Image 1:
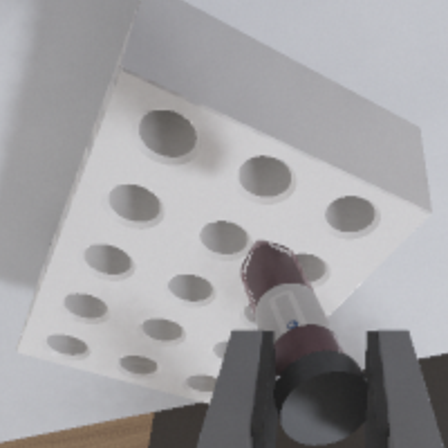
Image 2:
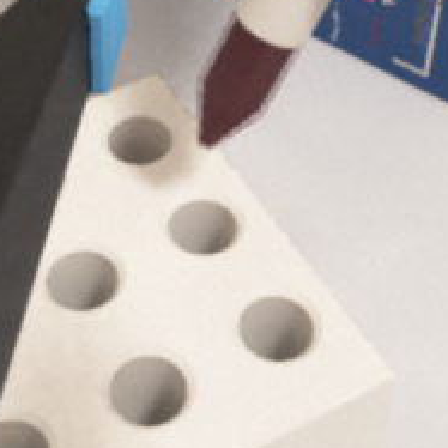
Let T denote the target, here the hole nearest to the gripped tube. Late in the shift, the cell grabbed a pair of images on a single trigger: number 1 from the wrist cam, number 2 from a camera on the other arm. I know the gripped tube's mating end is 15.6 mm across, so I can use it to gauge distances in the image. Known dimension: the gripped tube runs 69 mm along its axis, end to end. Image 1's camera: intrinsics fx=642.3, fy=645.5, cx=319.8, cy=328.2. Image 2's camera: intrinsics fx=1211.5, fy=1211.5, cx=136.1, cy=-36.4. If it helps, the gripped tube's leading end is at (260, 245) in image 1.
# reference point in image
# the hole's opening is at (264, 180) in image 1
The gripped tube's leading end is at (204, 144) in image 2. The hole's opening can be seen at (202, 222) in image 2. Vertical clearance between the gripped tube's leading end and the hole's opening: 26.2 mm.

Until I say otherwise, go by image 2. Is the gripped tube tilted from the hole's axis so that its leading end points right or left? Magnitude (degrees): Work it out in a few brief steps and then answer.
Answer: Leading end at (204, 144)
30 mm back along its center line: (263, 37)
If it were straight, that would be at (207, 41)
The difference has a component of 56.8 px right
At about 4.98 px/mm, that's 56.8 / 4.98 = 11.4 mm
Its back end leans asin(11.4 / 30) = 22° that way, so its leading end points left
Final answer: left, 22°

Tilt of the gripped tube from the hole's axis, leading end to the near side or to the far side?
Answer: near side
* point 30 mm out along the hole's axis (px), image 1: (259, 255)
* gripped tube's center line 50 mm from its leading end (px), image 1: (304, 352)
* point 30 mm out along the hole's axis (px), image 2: (205, 131)
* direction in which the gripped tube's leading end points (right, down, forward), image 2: [-0.37, 0.80, 0.48]
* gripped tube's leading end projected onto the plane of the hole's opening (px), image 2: (202, 222)
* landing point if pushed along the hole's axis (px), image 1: (264, 181)

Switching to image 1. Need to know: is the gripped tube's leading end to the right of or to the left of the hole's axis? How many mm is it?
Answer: 0.0 mm

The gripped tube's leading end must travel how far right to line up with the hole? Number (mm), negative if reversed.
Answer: 0.0

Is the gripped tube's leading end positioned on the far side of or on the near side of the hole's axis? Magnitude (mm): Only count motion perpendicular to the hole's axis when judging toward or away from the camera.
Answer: far side, 0.1 mm
